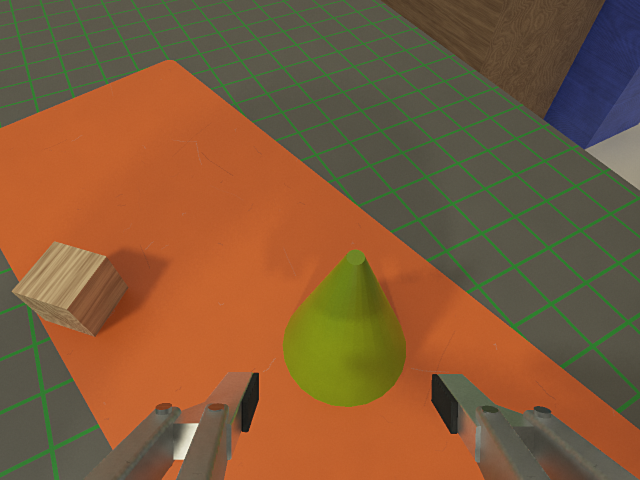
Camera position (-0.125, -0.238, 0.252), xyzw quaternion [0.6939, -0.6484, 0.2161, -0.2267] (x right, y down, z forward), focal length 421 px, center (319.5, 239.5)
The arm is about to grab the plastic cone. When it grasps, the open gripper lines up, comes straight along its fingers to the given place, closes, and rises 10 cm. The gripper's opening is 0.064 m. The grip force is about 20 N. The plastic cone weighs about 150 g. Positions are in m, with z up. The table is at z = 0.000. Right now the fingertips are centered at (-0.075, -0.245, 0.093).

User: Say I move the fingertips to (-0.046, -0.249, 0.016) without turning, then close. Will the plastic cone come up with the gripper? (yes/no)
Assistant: no

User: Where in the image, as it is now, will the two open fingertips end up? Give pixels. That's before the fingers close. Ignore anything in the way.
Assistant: (289, 377) and (403, 378)

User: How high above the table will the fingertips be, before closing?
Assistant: 0.016 m
